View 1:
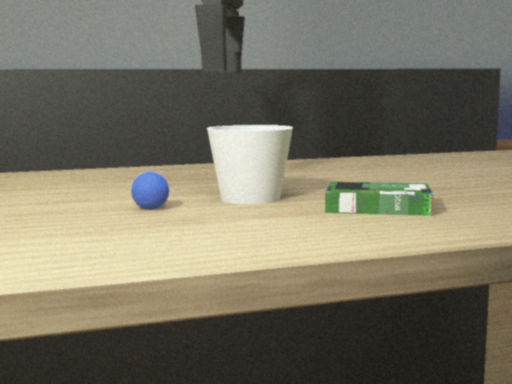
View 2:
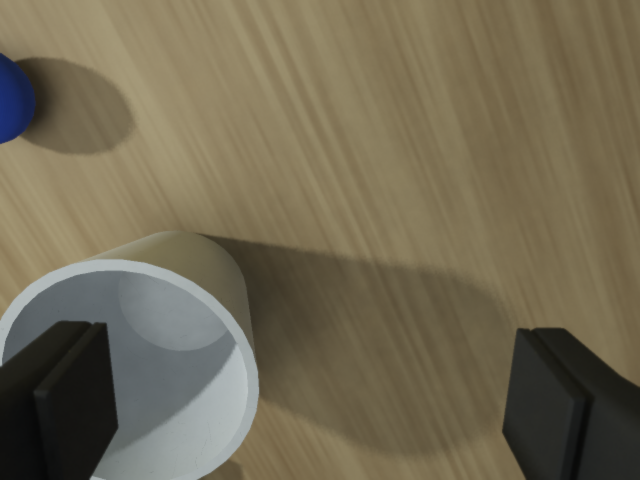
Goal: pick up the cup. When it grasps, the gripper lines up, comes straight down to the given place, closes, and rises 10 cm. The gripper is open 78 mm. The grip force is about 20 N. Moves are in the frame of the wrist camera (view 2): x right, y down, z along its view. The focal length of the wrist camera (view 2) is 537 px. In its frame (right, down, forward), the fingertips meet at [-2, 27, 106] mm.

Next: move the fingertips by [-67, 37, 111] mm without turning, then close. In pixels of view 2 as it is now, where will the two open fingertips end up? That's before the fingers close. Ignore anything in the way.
[53, 397] and [247, 400]

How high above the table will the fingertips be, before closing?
32 mm

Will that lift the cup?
No.

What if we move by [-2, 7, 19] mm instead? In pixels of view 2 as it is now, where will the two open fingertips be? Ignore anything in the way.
[136, 383] and [470, 387]

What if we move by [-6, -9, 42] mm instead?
[149, 304] and [431, 308]
